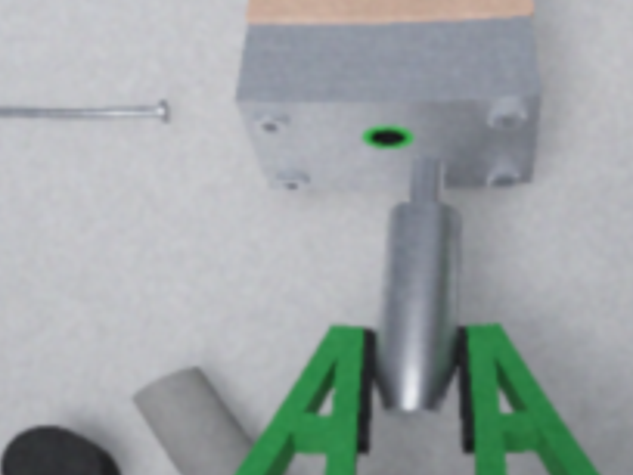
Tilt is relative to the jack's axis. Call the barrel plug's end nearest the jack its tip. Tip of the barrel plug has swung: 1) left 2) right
2
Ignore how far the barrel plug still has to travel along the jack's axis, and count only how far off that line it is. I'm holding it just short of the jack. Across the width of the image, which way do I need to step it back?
To the left.
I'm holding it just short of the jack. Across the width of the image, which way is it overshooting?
To the right.
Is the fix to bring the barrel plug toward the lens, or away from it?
Away from the lens, 3.6 mm.
